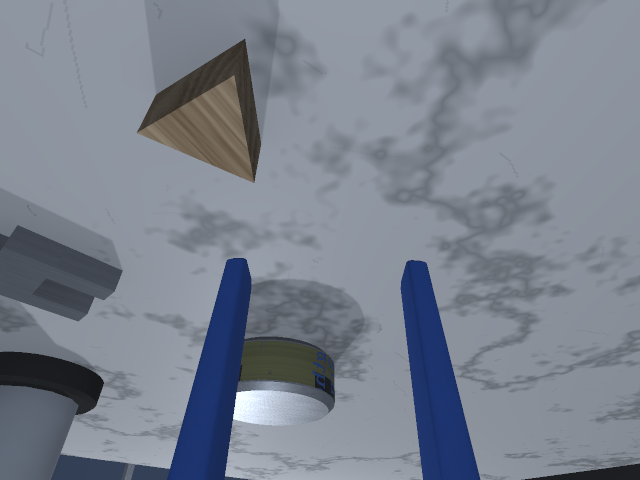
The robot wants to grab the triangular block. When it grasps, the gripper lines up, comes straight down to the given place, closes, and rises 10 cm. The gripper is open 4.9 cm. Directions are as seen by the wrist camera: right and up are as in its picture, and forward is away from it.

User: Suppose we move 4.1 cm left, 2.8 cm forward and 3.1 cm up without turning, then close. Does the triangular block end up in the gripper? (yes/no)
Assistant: no

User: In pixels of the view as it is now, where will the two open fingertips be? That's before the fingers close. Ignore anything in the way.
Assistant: [156, 185] and [282, 186]

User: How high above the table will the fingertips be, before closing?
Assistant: 0.3 cm

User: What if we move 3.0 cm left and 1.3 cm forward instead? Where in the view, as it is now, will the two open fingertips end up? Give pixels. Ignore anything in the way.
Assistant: [170, 266] and [310, 268]

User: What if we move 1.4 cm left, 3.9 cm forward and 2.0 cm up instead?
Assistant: [232, 215] and [350, 216]

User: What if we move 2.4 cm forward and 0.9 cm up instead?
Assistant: [260, 242] and [390, 244]

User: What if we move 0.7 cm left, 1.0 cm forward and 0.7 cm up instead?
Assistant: [234, 248] and [377, 250]

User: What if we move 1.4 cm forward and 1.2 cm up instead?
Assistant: [256, 234] and [395, 235]

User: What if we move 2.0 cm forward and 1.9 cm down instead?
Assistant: [259, 318] and [391, 320]

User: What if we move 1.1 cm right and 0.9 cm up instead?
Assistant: [285, 243] and [439, 245]
